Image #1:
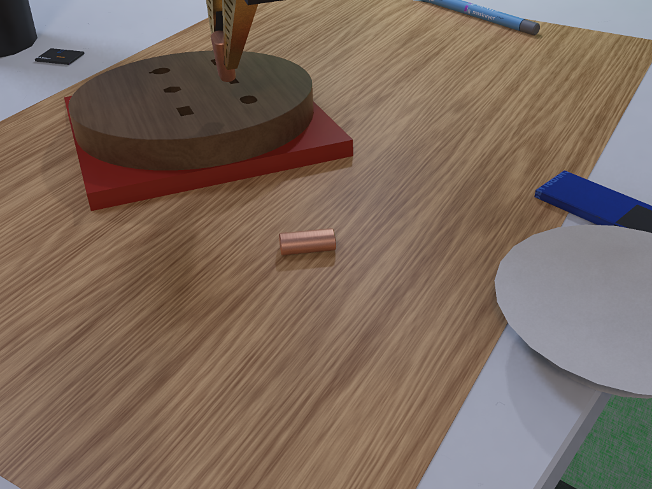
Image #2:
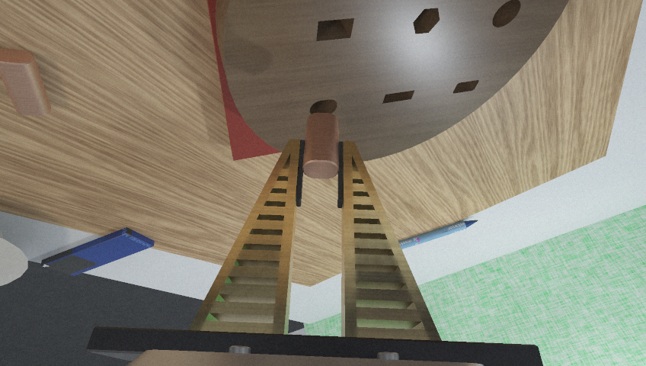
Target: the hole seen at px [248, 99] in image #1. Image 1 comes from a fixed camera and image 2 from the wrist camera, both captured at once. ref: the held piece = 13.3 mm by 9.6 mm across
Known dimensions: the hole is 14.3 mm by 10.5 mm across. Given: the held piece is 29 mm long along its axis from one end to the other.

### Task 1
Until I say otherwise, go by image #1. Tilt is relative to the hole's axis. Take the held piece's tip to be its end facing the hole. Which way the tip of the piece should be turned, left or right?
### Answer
It should be turned to the left.

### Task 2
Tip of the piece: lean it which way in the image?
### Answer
Left

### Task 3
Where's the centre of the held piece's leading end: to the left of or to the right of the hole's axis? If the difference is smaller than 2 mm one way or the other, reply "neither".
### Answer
left

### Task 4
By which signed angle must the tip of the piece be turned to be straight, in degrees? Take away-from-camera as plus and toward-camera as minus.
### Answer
-21°

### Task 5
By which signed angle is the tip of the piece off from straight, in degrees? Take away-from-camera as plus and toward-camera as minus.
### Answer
+21°

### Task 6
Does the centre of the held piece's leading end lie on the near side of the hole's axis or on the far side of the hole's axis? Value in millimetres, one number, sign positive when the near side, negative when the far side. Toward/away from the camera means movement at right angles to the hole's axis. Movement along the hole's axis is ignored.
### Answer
12

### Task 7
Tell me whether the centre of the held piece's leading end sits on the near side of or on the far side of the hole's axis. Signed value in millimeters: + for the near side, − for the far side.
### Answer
12

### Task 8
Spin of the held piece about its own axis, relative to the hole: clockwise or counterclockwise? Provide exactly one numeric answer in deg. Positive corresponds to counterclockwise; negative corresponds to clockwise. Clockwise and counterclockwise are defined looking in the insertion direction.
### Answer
3

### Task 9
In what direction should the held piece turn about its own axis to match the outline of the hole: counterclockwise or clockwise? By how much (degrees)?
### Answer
clockwise, 3°
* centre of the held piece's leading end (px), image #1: (227, 75)
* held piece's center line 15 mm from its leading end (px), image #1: (223, 56)
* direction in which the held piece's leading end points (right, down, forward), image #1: [0.04, 0.58, 0.81]
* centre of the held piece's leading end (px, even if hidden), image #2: (322, 121)
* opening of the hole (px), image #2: (323, 108)
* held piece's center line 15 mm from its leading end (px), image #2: (321, 145)
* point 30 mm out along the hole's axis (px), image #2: (344, 154)
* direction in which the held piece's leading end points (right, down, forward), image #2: [0.03, -0.73, 0.68]
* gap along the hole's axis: 21 mm
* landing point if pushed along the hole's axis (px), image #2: (307, 87)
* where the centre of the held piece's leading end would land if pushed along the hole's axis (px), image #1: (231, 108)

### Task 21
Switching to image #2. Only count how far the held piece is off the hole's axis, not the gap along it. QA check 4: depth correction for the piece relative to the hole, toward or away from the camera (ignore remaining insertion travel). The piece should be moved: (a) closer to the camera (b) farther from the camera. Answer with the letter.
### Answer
b
